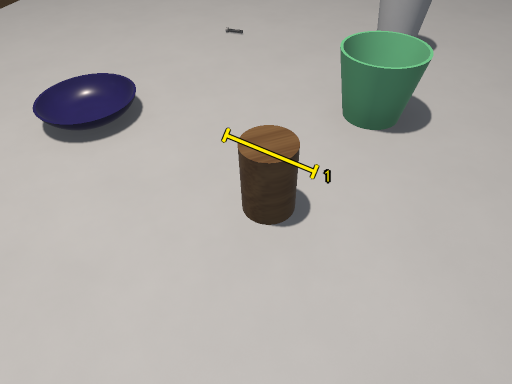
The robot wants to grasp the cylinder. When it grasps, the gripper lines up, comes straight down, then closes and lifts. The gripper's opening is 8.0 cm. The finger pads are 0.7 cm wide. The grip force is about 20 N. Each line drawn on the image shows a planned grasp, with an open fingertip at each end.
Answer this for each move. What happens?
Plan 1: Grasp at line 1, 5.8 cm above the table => It's held firmly, and lifts cleanly.
